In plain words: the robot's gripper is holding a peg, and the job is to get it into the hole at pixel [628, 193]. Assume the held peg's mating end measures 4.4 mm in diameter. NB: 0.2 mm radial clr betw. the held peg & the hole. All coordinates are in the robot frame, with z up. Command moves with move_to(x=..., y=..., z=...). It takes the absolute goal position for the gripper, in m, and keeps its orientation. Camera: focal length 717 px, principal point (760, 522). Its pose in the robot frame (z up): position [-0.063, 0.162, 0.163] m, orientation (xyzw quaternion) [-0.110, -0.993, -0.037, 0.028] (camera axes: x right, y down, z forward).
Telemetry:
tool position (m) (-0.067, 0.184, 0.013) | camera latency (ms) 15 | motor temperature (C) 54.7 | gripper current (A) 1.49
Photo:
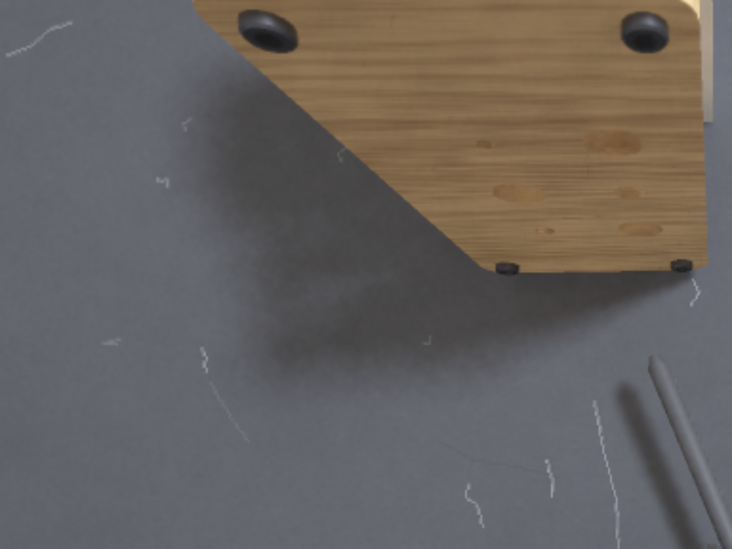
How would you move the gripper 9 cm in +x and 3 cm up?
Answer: move_to(x=0.023, y=0.184, z=0.043)
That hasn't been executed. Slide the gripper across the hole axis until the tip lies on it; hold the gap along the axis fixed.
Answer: move_to(x=-0.067, y=0.184, z=0.043)
